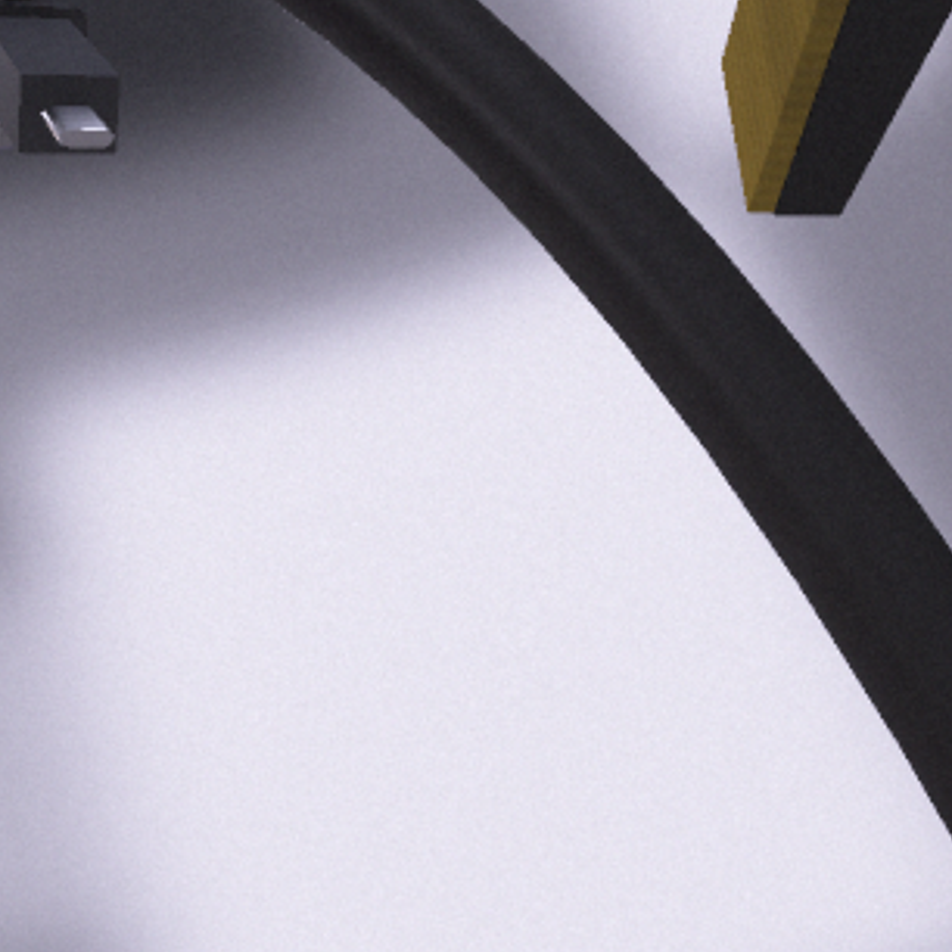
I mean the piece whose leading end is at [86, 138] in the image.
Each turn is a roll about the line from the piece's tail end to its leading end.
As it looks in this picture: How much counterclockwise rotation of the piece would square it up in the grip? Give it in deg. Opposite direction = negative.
9
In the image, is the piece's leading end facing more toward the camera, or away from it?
toward
